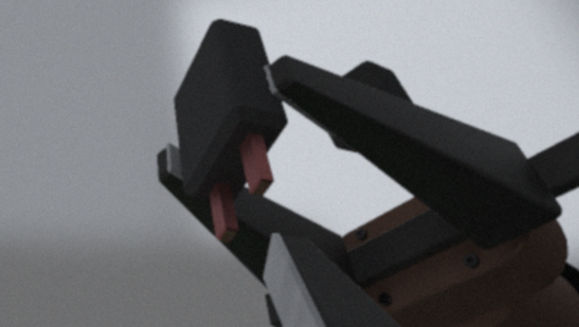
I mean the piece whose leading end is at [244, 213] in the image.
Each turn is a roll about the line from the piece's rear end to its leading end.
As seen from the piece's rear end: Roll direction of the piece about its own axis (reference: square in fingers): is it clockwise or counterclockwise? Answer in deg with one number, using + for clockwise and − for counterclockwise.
22
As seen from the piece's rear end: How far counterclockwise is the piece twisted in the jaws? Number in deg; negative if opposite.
-22
